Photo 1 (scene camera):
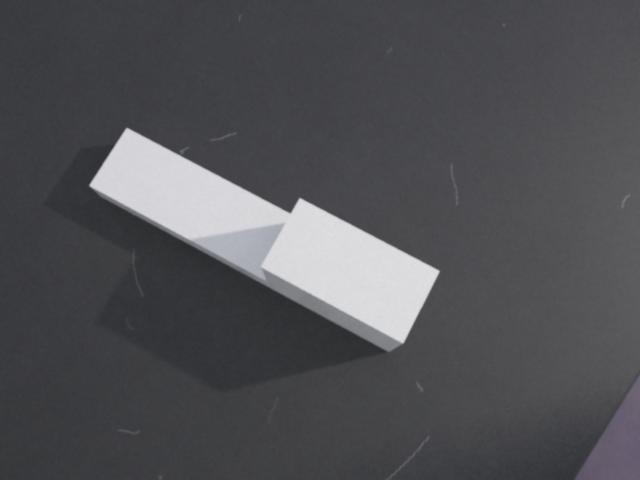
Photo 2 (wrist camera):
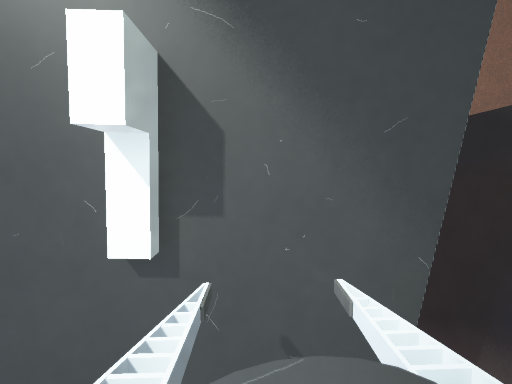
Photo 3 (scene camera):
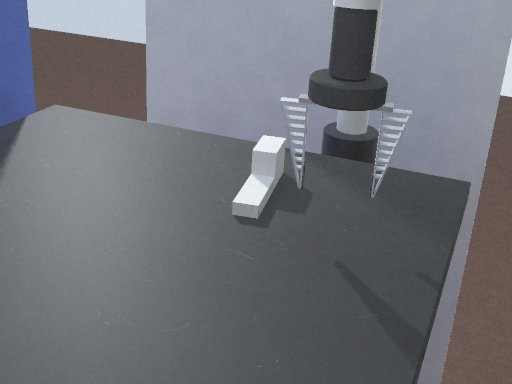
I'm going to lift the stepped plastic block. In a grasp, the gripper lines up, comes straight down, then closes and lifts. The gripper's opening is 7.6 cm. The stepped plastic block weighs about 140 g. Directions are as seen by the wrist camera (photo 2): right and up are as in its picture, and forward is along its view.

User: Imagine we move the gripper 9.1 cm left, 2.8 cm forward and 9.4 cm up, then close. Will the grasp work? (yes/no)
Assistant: yes

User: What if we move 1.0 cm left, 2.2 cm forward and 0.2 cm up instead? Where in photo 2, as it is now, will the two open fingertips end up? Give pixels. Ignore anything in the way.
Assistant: (204, 274) and (310, 271)

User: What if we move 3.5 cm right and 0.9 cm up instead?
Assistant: (268, 274) and (389, 271)

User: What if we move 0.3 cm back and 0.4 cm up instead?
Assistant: (211, 284) and (335, 280)

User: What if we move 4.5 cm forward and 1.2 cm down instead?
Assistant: (222, 282) and (316, 280)
